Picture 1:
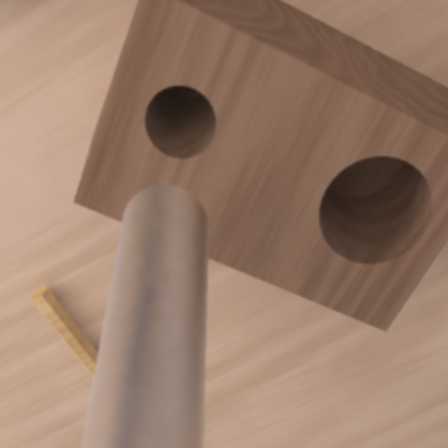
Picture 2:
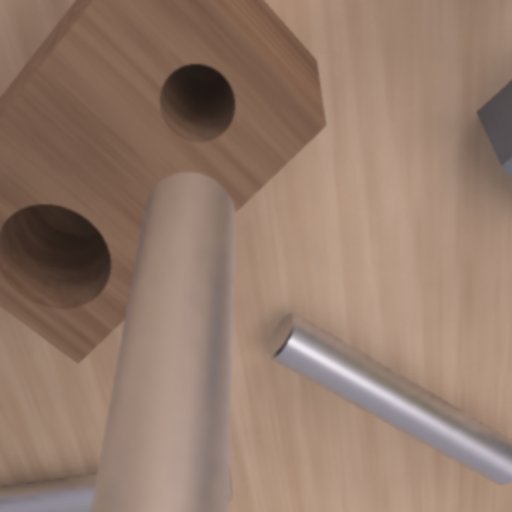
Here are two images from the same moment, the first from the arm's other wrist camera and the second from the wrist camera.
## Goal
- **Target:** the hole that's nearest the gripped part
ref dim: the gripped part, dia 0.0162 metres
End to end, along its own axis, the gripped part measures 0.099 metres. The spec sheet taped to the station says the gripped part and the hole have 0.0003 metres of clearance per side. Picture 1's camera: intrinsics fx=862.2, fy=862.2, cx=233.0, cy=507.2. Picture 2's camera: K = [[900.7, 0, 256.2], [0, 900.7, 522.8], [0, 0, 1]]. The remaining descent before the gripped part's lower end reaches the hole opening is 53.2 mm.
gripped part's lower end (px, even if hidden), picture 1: [166, 224]
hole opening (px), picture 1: [180, 123]
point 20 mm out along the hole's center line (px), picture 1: [176, 158]
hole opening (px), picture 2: [197, 104]
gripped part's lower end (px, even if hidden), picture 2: [190, 214]
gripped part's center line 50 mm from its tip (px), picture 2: [173, 381]
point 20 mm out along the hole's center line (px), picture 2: [193, 140]
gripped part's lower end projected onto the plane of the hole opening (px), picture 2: [203, 104]
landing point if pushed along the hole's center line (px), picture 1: [178, 117]
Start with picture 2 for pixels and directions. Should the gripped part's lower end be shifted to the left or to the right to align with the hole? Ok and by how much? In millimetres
left, 1 mm
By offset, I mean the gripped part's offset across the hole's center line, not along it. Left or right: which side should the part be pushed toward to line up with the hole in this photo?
left
